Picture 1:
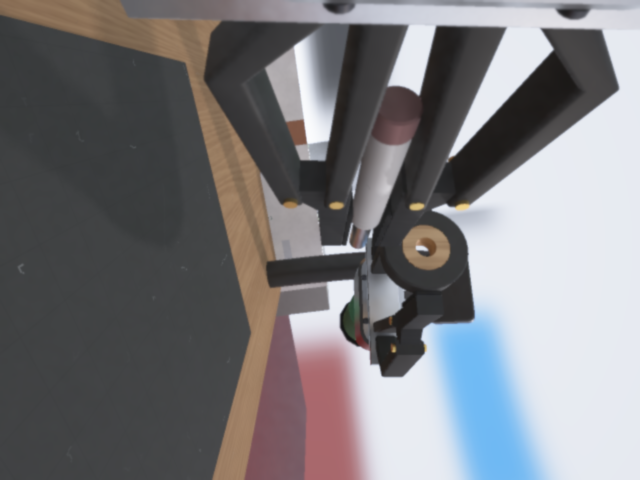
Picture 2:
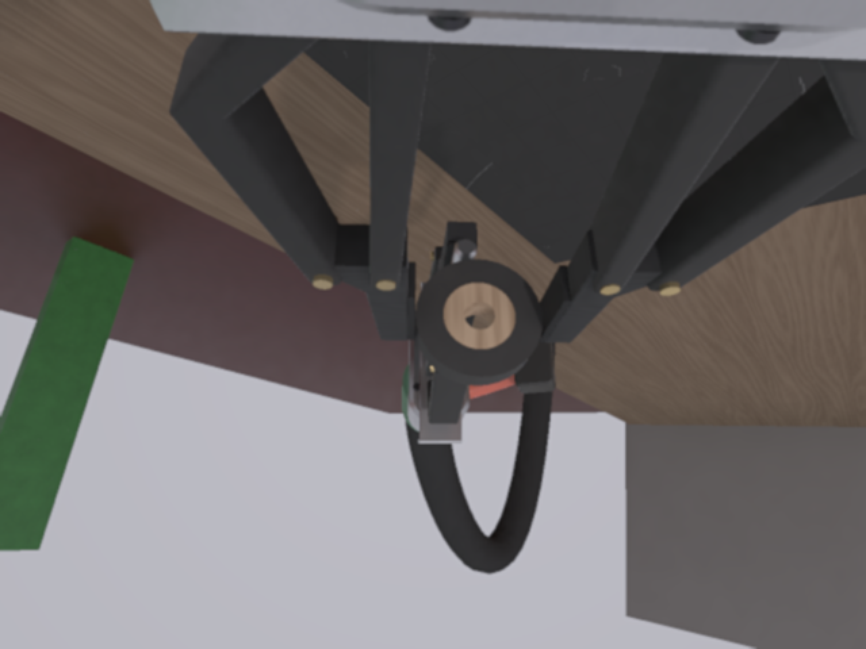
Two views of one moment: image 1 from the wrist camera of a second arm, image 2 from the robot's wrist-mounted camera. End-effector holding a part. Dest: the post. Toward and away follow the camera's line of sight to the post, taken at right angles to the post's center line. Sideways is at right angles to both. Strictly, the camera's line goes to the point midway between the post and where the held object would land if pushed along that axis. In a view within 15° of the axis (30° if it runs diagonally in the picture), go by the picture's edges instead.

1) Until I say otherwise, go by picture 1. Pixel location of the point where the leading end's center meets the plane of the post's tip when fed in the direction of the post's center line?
(426, 246)

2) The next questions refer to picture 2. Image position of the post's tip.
(466, 246)

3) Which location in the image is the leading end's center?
(474, 328)

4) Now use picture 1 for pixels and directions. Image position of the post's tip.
(357, 241)

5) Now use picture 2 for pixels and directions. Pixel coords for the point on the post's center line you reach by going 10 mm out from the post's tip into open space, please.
(469, 231)

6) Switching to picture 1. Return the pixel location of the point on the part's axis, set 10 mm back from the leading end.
(420, 254)

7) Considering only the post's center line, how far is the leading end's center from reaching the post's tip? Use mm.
0.7 mm

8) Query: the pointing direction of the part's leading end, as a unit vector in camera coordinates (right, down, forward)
[0.00, -0.35, -0.94]

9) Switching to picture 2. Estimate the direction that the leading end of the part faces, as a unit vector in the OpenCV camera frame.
[-0.06, 0.36, 0.93]

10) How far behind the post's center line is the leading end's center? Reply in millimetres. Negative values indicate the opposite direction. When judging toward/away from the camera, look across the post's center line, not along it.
-30.8

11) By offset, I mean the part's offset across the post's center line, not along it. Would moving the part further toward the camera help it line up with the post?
No

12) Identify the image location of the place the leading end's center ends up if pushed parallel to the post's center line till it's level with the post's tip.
(474, 329)

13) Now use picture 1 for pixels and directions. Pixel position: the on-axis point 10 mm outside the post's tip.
(355, 249)

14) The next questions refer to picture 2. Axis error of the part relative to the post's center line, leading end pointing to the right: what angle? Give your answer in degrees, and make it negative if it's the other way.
+1

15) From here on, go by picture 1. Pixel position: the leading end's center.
(426, 247)

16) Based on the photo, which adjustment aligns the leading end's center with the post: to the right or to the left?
Left

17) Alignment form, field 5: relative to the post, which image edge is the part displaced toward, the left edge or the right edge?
Right edge
